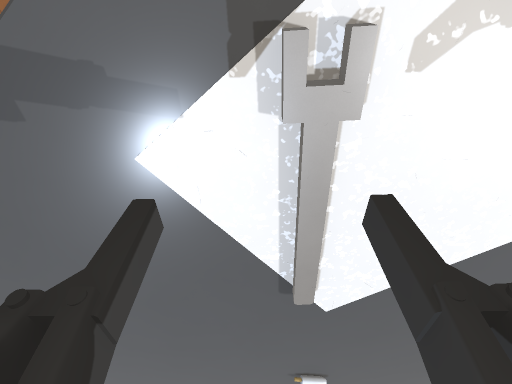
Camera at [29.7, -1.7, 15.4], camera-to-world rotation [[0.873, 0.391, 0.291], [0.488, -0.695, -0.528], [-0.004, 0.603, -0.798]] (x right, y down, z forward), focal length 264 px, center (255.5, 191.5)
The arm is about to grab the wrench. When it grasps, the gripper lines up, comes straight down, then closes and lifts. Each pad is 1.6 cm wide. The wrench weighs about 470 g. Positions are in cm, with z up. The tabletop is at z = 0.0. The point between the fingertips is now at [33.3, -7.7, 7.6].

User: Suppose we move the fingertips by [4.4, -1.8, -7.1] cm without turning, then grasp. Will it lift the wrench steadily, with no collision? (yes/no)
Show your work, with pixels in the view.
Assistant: Open fingertips: [244, 185] and [361, 182]
Their height above the table: 0.5 cm
Way in: clear.
The fingers overlap it by 0.7 cm from their tips.
Width at the pads: 1.9 cm
Once gripped, the pads press on it head-on.
Weight: about 470 g
Center of mass: [311, 200], 1.4 cm horizontally from the middle of where it's gripped
The pads can hold that.
Answer: yes

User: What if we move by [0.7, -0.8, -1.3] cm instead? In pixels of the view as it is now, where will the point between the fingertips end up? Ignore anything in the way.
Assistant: [267, 210]

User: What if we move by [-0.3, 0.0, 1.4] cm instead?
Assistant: [254, 236]

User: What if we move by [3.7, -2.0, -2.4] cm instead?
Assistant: [300, 231]

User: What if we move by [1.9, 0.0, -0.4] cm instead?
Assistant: [301, 222]
